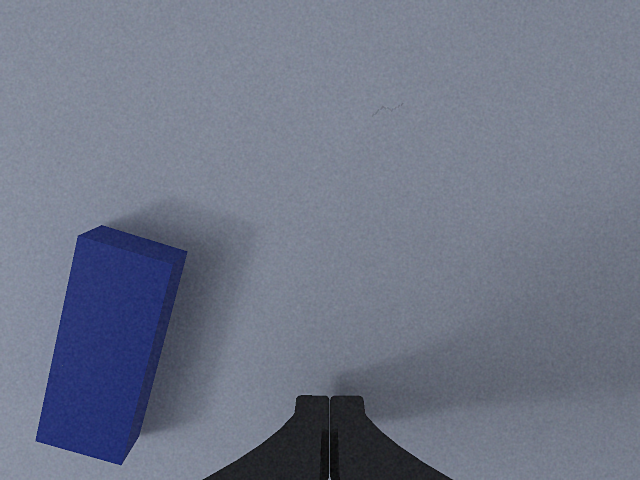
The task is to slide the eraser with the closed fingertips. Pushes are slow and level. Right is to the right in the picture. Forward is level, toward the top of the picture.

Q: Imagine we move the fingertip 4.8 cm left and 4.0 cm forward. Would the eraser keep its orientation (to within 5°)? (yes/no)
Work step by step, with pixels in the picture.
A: The push goes from (329, 418) to (136, 271).
In the picture, it goes mostly left.
The center of mass is at (111, 346).
The push's line passes above the center of mass.
Pushing left, above the center of mass, turns it counterclockwise.
Answer: no

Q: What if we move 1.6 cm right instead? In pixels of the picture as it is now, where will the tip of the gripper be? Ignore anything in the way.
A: (391, 419)

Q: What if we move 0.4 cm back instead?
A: (329, 433)

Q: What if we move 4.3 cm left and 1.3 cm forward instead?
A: (165, 373)
